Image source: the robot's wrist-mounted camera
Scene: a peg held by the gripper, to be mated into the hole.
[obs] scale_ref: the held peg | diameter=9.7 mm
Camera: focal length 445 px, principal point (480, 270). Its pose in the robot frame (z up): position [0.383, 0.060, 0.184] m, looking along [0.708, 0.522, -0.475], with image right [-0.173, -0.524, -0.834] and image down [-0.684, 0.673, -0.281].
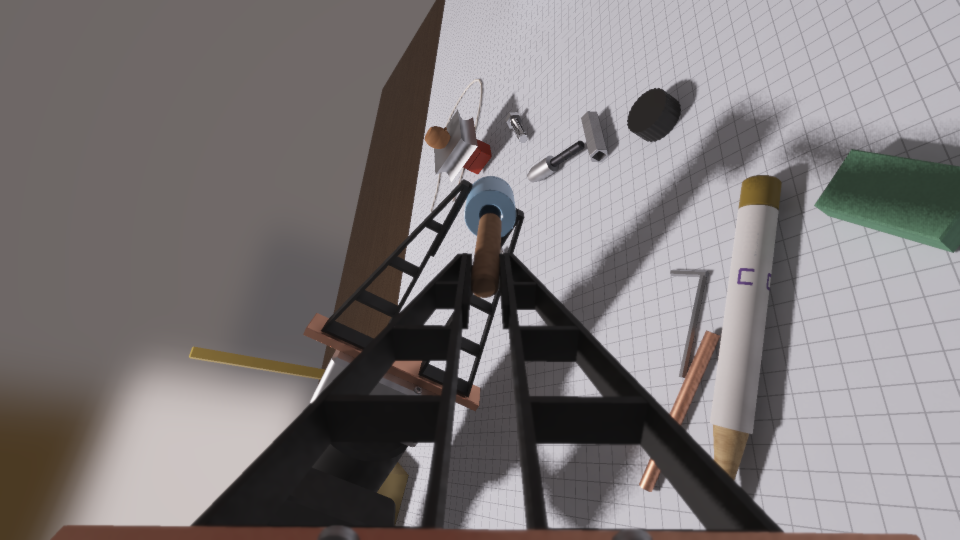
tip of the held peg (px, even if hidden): (490, 222)
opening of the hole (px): (490, 215)
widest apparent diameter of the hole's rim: 22 px
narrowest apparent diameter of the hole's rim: 21 px
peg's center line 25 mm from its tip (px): (487, 250)
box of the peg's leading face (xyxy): [481, 214, 499, 230]
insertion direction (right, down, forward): [0.03, -0.42, 0.91]
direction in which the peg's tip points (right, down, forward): [0.06, -0.52, 0.85]
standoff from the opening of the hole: 9.6 mm
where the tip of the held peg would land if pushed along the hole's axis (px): (490, 215)
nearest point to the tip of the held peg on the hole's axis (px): (490, 222)
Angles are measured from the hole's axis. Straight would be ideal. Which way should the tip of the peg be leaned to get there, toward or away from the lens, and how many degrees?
Away from the lens, 6°
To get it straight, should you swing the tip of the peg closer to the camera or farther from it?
farther
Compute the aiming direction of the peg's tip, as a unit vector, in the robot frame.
[0.95, 0.06, -0.31]
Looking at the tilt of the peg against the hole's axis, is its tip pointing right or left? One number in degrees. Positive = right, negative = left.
+2
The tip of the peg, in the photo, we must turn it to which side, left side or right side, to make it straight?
left
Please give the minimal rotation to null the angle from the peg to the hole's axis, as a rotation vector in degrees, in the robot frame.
[2, 2, 6]
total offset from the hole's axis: 0.2 mm
